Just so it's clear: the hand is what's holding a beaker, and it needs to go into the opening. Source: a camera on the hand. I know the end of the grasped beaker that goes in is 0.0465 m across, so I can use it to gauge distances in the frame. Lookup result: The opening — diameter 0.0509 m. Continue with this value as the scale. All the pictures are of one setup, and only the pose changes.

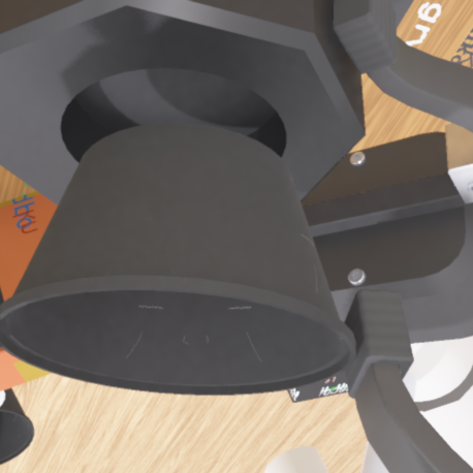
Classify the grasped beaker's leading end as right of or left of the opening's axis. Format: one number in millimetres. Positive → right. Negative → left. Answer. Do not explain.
+3

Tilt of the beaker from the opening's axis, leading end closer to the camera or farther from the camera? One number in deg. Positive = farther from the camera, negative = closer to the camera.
+0.1

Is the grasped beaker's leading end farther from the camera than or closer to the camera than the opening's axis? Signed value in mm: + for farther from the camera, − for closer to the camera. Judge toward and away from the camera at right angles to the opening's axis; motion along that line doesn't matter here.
-2
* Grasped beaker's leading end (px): [184, 186]
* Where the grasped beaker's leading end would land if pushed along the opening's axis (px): [187, 139]
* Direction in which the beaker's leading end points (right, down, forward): [0.06, -0.91, 0.42]
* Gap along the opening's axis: 12 mm

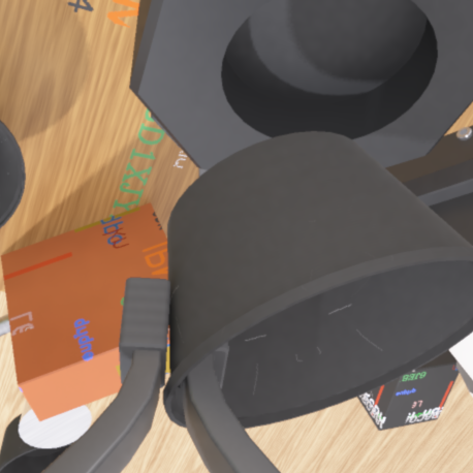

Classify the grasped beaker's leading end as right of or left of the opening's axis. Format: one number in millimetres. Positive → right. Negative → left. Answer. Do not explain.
-15

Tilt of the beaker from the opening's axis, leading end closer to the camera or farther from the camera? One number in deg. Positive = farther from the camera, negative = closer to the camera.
-5.6

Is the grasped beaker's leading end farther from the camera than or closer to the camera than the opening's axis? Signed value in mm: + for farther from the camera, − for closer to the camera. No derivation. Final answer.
+4
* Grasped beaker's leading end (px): [268, 205]
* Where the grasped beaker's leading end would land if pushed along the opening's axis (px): [263, 91]
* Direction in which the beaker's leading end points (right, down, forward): [-0.29, -0.82, 0.50]
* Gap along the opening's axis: 35 mm

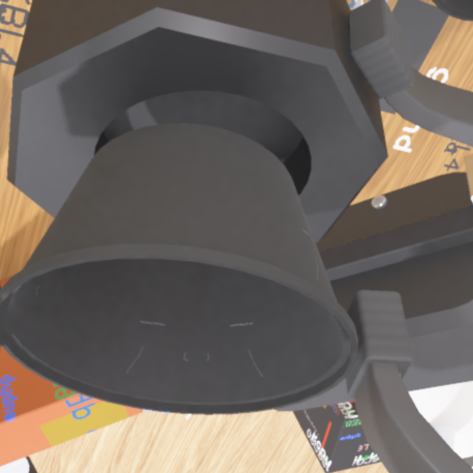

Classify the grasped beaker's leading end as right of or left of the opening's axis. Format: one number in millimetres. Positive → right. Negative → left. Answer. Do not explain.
-3

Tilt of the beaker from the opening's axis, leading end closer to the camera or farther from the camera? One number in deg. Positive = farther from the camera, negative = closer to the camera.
+0.1

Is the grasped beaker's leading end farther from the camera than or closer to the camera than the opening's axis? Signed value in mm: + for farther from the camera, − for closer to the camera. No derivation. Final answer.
-4
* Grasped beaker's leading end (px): [189, 196]
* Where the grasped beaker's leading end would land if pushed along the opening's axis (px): [190, 160]
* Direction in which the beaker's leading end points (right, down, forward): [0.09, -0.84, 0.54]
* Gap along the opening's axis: 11 mm

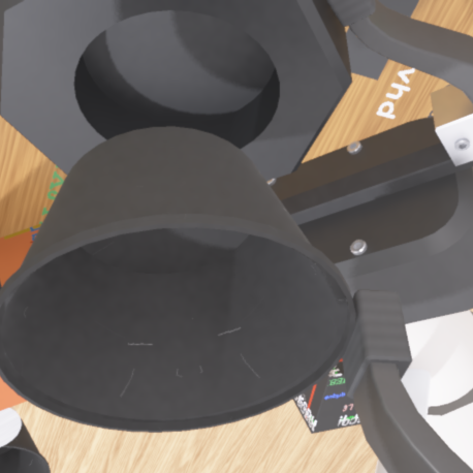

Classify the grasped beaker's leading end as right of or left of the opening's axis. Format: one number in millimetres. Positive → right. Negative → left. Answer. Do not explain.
-1

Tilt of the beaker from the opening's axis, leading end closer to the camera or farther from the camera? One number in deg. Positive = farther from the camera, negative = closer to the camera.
+8.9

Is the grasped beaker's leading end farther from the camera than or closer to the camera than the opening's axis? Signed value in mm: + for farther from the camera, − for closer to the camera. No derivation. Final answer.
+3
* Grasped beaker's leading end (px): [163, 208]
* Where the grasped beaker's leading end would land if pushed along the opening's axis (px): [170, 105]
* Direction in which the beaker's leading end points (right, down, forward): [-0.07, -0.75, 0.66]
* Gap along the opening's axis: 32 mm

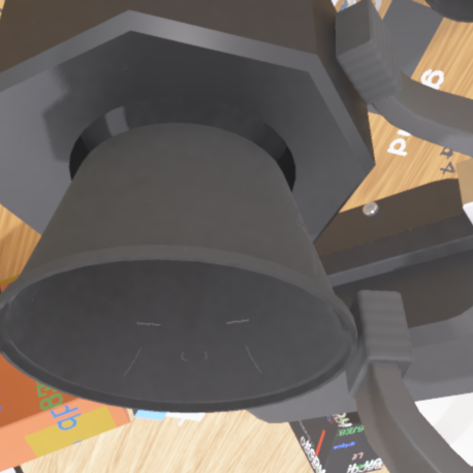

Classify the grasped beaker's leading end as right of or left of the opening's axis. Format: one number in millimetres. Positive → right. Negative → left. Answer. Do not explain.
0

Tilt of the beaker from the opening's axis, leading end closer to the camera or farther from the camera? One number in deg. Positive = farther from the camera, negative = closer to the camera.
0.0

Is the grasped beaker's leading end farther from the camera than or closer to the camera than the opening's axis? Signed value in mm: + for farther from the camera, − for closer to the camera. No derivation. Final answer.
0
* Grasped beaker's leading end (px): [181, 196]
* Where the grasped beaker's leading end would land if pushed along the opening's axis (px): [182, 179]
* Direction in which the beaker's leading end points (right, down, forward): [0.04, -0.84, 0.54]
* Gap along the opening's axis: 5 mm

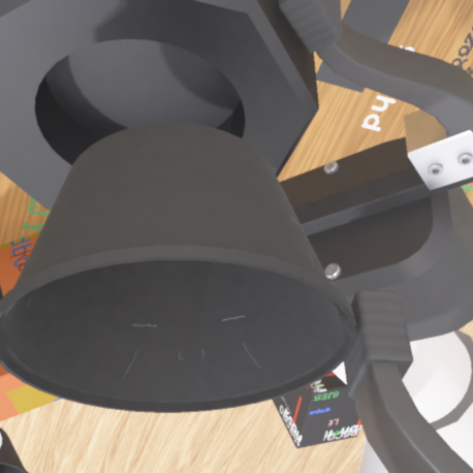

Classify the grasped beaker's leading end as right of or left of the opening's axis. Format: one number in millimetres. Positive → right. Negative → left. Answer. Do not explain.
+9

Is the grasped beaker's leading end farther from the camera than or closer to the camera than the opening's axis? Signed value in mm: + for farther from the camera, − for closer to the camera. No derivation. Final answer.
-2
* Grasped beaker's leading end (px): [171, 195]
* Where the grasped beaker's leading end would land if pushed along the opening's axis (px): [176, 119]
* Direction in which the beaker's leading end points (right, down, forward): [-0.02, -0.84, 0.54]
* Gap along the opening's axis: 23 mm
